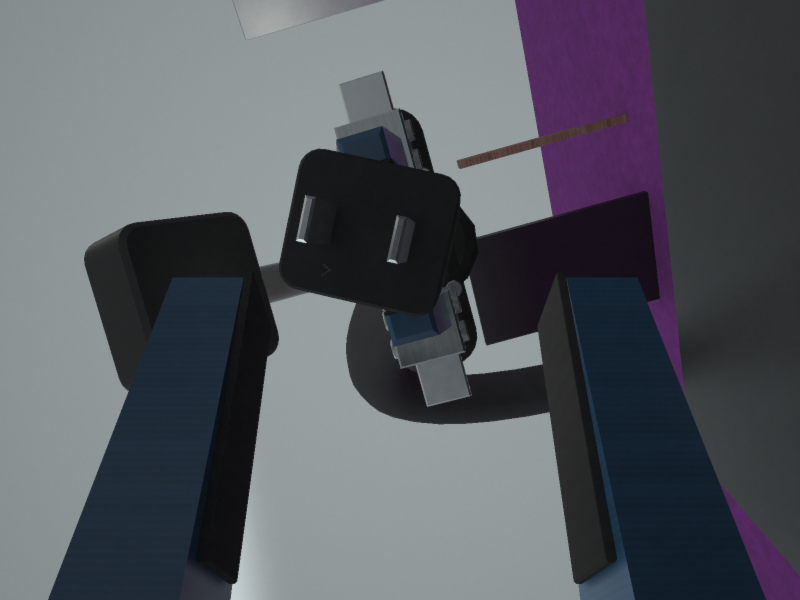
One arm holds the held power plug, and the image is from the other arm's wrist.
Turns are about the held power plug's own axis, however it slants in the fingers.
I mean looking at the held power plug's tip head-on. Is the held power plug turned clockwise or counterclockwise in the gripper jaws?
clockwise
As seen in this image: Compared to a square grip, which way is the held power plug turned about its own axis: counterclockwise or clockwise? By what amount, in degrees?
28 deg clockwise
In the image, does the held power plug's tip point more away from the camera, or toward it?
toward
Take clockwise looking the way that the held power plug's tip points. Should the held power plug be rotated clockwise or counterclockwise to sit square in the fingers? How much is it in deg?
28 deg clockwise
